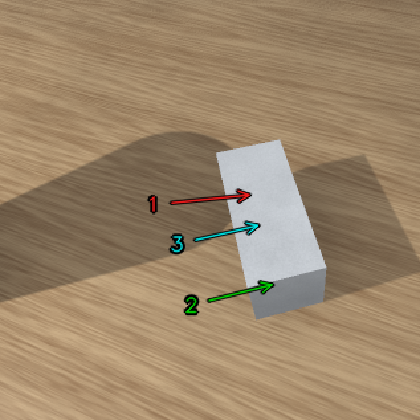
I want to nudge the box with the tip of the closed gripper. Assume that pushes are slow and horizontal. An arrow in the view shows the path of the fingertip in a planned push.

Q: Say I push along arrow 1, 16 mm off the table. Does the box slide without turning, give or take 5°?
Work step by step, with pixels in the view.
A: The push goes from (171, 203) to (249, 195).
In the view, it goes mostly right.
The center of mass is at (268, 225).
The push's line passes above the center of mass.
Pushing right, above the center of mass, turns it clockwise.
Answer: No.
